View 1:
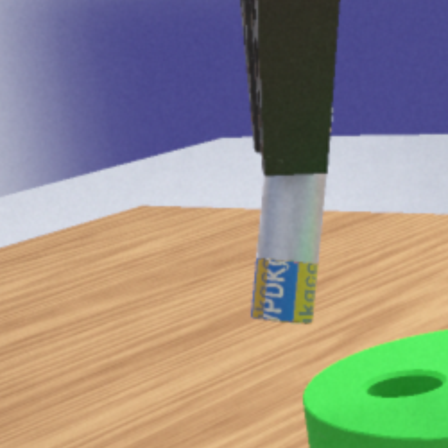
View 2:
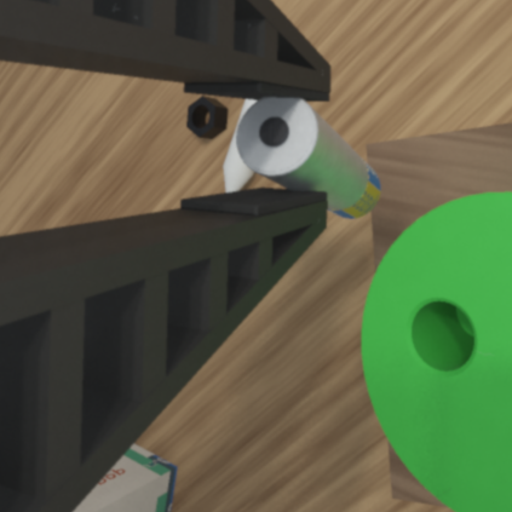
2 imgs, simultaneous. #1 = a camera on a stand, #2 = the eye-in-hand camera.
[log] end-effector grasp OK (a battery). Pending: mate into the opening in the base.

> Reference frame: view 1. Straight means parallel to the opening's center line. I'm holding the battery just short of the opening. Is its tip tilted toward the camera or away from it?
Toward the camera.
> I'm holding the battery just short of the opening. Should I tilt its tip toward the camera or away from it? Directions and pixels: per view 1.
Away from the camera.
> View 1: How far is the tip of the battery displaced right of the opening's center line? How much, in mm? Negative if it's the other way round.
-24.8
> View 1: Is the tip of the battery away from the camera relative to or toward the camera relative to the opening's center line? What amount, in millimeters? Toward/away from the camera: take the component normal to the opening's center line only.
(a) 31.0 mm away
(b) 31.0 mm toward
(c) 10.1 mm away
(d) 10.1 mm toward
a
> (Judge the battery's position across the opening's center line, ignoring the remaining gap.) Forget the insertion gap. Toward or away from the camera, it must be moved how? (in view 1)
Toward the camera
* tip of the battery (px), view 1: (281, 321)
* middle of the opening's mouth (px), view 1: (404, 383)
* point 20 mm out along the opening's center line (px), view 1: (393, 291)
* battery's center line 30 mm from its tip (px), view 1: (294, 190)
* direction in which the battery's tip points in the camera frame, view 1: [-0.10, 1.00, 0.02]
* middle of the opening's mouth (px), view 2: (440, 336)
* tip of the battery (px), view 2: (352, 190)
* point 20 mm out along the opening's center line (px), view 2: (405, 358)
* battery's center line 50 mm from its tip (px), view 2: (275, 132)
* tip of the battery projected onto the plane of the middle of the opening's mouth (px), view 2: (369, 190)
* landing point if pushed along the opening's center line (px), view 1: (286, 357)
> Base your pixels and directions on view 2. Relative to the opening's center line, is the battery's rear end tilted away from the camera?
no
